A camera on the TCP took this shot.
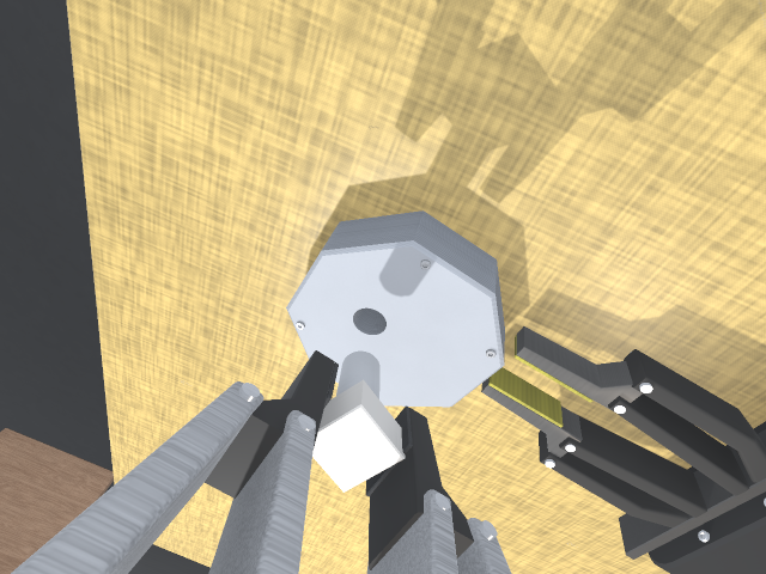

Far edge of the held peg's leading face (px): (357, 378)
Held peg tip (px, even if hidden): (361, 366)
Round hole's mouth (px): (369, 321)
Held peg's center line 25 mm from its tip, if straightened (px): (343, 415)
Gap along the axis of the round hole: 29.1 mm

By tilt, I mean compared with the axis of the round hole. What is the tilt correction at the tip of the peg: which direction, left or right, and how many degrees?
Right, 6°

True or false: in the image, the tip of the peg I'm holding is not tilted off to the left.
False

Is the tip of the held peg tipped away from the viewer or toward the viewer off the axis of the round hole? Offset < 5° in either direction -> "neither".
Away
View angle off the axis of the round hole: 43°

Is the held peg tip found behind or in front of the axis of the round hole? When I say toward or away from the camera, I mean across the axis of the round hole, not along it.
In front

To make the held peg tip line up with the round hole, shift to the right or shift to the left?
Left

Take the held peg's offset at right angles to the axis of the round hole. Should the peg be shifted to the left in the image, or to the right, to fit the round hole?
It should be shifted to the left.
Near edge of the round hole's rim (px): (374, 309)
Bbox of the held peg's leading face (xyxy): [347, 353, 375, 378]
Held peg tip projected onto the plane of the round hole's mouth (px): (377, 320)
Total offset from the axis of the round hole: 4.2 mm
